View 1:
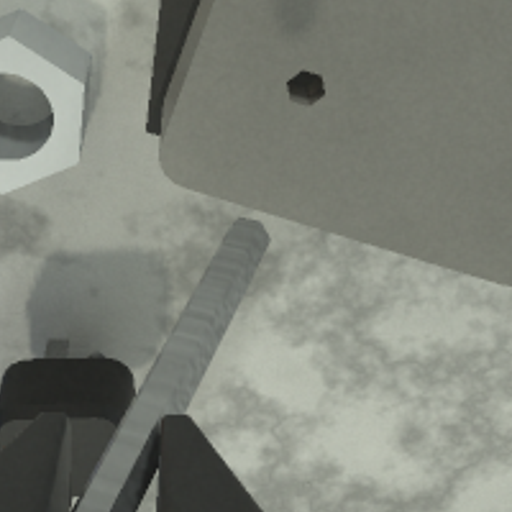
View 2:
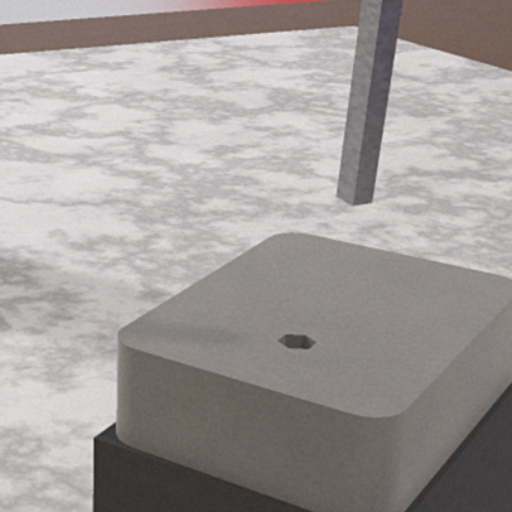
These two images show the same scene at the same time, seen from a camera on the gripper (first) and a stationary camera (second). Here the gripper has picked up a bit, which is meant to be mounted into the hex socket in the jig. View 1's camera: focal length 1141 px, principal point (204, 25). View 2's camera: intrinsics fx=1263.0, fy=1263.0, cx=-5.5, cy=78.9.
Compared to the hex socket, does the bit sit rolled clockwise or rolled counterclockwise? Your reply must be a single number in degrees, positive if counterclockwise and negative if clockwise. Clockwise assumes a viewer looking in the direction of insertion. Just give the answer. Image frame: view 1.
18

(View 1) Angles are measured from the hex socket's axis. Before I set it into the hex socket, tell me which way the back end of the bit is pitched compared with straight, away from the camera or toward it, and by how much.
Away from the camera by 2°

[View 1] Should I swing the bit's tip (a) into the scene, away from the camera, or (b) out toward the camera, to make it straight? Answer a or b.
a

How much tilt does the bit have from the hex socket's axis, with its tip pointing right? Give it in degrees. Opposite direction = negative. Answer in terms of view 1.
20

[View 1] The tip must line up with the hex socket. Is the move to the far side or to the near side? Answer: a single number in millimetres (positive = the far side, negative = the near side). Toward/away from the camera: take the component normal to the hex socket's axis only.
-6.6

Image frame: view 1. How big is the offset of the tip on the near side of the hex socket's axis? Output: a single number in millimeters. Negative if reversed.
-6.6

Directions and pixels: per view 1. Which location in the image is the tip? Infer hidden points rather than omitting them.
(250, 233)

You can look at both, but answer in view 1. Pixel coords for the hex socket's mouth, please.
(306, 88)

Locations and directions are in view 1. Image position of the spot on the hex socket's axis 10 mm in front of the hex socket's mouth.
(312, 118)

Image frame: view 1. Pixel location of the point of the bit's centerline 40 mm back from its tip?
(126, 468)

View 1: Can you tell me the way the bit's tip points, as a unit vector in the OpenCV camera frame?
[0.33, -0.41, 0.85]

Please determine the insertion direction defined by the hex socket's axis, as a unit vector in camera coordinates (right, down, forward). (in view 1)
[0.00, -0.36, 0.93]

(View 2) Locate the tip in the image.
(354, 195)

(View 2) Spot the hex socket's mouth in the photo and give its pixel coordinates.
(297, 341)

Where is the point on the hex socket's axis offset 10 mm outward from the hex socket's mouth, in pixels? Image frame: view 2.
(299, 281)

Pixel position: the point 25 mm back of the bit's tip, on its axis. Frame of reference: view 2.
(376, 45)

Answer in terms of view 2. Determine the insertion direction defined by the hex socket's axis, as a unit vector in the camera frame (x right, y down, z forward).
[0.01, 0.97, 0.22]

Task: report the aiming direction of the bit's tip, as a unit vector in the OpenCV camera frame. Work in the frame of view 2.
[0.04, 0.84, 0.54]

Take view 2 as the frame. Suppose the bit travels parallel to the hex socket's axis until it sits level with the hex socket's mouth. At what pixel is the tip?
(345, 373)

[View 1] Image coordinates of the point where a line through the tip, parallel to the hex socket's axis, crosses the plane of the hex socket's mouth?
(243, 136)
